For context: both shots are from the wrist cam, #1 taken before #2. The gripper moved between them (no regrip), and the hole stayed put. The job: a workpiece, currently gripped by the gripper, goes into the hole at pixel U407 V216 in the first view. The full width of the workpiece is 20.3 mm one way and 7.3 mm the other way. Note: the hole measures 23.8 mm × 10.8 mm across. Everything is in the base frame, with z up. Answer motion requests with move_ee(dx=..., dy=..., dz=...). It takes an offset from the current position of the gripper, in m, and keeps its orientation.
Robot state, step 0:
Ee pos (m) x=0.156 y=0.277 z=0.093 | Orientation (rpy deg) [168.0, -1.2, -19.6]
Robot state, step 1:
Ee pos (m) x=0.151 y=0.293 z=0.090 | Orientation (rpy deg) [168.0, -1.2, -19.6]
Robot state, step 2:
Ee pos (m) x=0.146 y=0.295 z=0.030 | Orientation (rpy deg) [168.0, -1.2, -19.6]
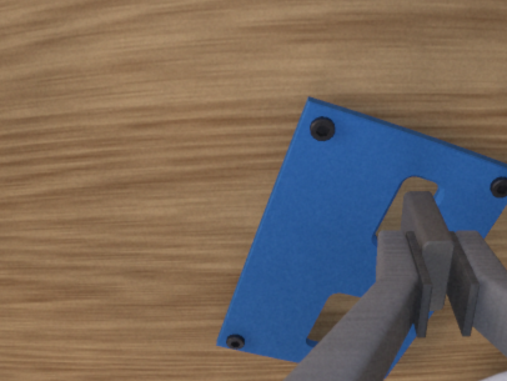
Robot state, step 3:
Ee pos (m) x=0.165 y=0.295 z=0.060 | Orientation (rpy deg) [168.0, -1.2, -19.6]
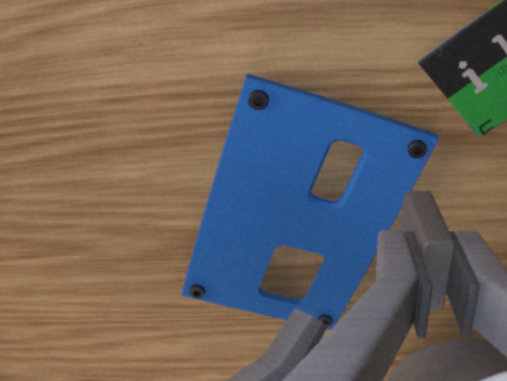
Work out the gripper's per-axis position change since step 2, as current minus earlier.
x=0.019 y=0.000 z=0.030
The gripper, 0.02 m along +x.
move_ee(dx=0.020, dy=0.000, dz=0.000)
